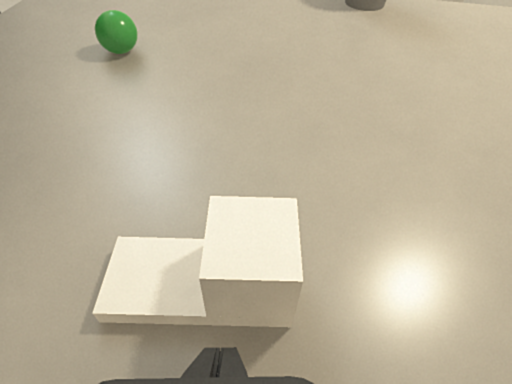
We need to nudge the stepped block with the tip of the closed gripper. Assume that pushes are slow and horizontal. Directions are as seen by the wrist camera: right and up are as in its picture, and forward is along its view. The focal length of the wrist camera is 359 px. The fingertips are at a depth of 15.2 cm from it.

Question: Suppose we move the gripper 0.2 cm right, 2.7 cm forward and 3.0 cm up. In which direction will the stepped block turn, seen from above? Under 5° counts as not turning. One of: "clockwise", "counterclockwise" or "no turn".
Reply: no turn

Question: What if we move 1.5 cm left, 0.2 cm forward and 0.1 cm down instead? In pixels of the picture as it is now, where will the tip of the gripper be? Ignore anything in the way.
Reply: (186, 353)

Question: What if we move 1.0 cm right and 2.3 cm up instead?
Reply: (244, 300)

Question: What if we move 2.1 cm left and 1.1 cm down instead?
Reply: (171, 381)
